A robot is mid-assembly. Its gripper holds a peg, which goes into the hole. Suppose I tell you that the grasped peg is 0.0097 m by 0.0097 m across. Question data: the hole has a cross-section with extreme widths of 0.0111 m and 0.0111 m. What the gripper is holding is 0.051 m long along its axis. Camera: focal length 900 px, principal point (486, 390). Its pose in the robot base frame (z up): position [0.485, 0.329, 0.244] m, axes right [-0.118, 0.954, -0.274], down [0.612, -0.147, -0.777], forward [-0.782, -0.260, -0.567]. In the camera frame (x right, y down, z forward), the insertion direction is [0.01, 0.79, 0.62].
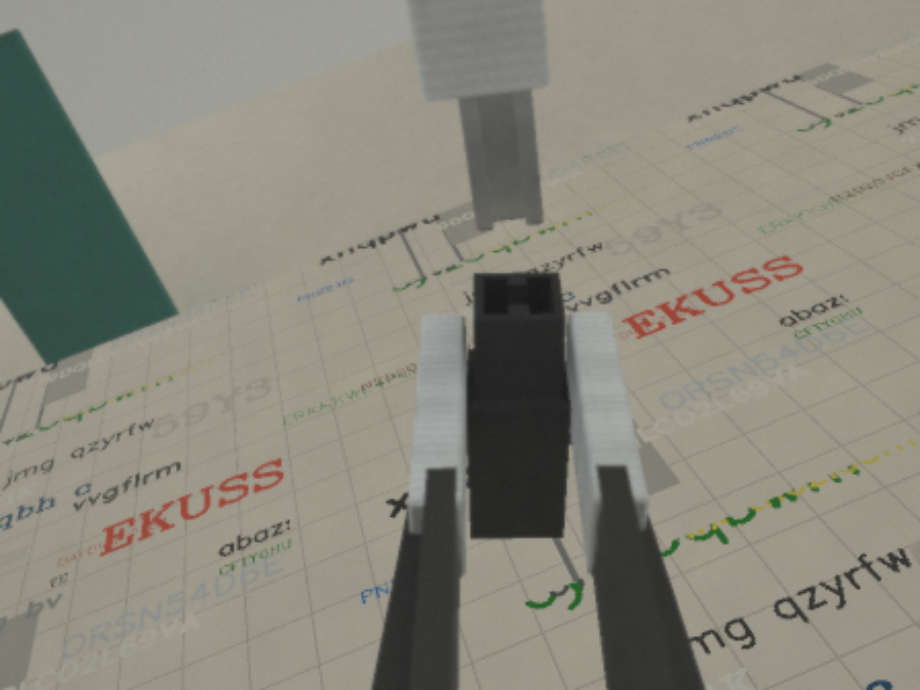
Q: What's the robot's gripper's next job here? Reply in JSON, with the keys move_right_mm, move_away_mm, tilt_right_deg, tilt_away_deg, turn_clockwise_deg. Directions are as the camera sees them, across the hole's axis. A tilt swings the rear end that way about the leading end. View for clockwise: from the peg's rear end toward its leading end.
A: {"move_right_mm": 1.4, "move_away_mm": 1.6, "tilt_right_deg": 6, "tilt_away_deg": -1, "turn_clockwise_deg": 0}
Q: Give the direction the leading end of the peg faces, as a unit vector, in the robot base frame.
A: [0.00, -0.16, -0.99]
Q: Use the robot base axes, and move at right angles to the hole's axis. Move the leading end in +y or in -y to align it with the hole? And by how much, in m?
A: +y, 0.0012 m
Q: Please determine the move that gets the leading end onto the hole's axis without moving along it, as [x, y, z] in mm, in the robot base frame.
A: [-1.7, 1.2, -0.3]
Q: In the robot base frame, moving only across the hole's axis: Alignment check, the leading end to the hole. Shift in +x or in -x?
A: -x
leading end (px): (509, 214)
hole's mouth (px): (518, 294)
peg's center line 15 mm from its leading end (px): (498, 116)
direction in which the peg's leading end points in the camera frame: [0.12, 0.79, 0.60]
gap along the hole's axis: 0.0148 m
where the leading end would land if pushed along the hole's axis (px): (509, 299)
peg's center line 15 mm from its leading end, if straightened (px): (510, 116)
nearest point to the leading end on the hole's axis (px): (519, 209)
